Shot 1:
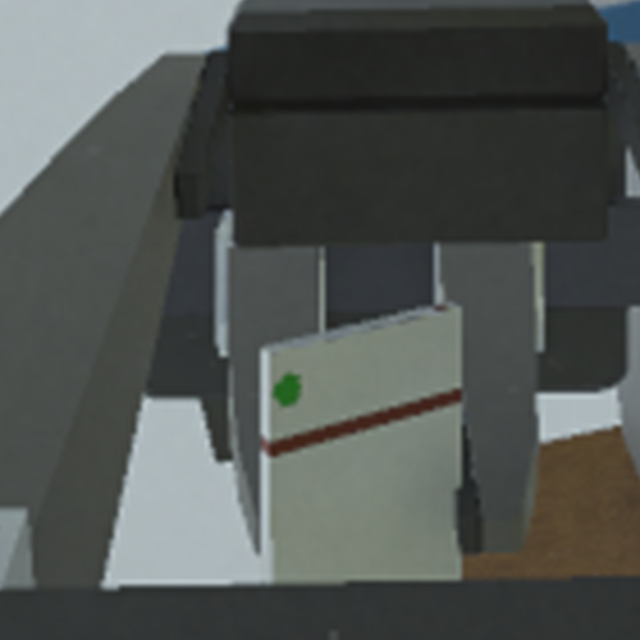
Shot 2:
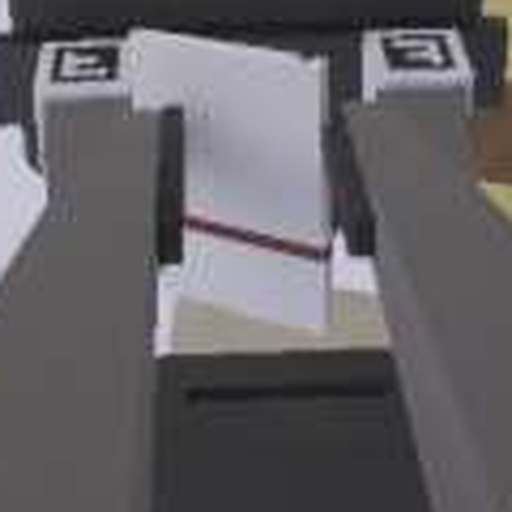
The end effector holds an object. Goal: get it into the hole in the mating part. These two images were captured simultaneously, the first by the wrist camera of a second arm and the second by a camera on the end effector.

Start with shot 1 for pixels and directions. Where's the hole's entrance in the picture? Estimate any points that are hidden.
(417, 217)

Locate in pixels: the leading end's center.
(364, 325)

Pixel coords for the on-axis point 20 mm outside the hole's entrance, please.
(420, 397)

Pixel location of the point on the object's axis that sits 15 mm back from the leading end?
(364, 463)

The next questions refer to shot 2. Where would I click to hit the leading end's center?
(235, 306)

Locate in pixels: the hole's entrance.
(288, 391)

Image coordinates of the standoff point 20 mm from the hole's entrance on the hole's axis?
(286, 243)

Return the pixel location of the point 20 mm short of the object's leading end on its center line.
(228, 146)

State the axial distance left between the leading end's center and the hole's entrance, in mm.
11.7 mm

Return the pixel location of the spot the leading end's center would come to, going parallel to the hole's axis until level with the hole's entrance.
(238, 392)

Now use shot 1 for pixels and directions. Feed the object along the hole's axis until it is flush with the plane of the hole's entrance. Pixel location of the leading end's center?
(362, 219)

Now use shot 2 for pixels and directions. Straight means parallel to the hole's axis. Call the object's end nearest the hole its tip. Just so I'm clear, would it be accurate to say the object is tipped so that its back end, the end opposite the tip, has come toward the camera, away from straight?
No

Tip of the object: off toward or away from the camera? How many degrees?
Toward, 3°

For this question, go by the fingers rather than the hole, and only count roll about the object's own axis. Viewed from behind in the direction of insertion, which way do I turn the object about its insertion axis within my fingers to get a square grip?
Anticlockwise

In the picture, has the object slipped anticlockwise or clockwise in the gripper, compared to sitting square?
clockwise

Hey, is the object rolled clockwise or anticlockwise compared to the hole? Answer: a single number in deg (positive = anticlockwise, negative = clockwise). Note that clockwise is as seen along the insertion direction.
-32

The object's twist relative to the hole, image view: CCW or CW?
CW
